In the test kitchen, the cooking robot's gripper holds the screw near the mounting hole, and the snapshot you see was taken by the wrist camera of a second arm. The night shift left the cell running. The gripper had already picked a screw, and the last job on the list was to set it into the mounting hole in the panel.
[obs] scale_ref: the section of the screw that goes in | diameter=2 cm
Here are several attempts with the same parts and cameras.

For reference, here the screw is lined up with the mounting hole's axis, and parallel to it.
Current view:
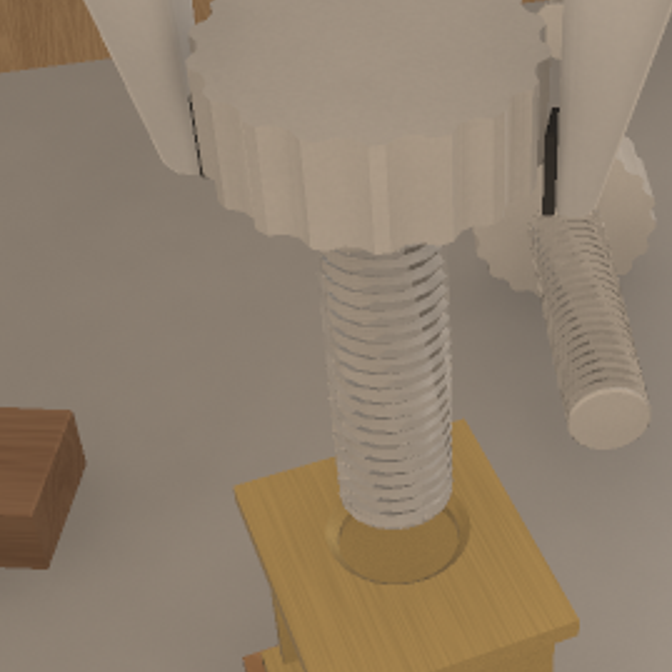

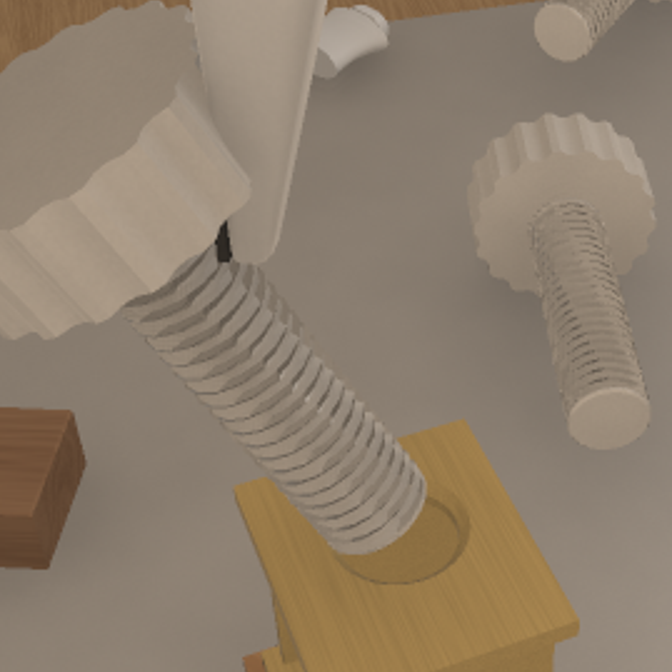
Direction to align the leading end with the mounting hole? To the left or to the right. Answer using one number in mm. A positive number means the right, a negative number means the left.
3.4

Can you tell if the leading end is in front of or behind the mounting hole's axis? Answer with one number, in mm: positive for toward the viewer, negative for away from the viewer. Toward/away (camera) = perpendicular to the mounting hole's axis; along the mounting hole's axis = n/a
5.5

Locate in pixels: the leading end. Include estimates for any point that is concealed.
(377, 509)

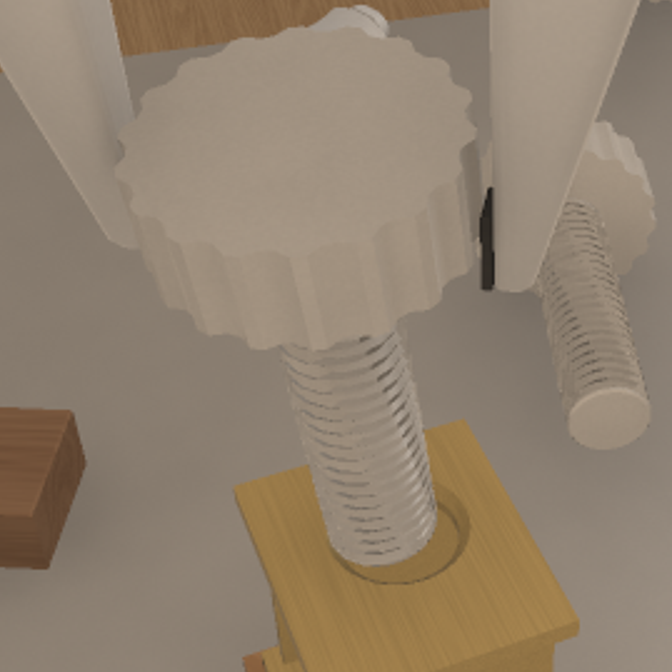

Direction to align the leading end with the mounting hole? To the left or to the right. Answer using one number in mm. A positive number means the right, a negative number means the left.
2.7

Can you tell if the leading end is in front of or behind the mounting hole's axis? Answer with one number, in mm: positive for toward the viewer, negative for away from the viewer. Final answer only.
-0.5

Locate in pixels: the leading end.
(382, 523)

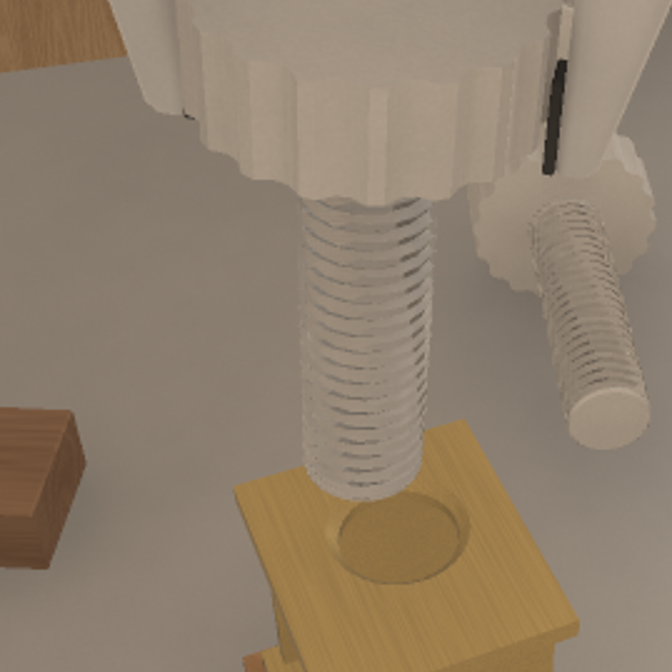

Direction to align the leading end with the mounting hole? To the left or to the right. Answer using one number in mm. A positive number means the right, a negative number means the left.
5.2

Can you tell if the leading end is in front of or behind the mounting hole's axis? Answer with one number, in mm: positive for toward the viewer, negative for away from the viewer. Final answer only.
3.6

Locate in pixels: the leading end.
(363, 459)
